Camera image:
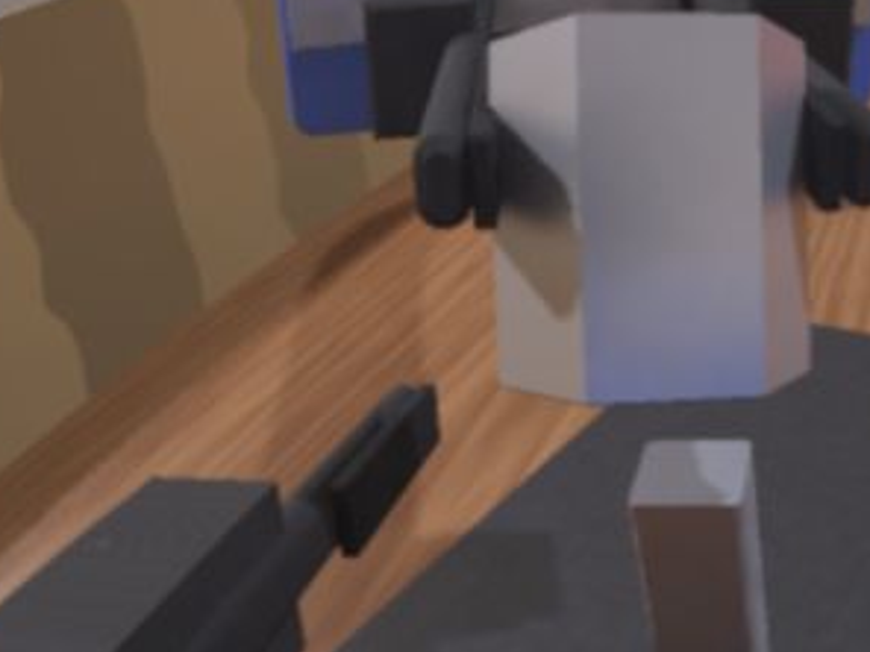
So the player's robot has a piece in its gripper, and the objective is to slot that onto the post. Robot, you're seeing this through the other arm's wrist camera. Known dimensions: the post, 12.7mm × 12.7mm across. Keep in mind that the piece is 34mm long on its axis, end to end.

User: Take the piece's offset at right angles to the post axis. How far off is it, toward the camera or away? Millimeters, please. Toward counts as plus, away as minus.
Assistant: +8.0 mm

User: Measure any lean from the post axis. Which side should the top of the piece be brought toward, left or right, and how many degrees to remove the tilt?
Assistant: Left, 6°

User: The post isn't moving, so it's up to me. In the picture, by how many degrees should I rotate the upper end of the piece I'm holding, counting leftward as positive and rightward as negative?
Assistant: 6°

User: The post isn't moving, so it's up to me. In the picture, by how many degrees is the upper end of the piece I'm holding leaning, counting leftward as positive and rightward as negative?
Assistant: -6°

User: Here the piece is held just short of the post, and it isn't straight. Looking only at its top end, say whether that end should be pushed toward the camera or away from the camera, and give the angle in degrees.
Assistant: Toward the camera, 21°

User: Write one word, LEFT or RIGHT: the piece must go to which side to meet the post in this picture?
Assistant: RIGHT

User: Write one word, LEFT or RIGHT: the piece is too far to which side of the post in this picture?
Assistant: LEFT

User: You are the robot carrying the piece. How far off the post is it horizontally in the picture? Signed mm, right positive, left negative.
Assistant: -2.3 mm
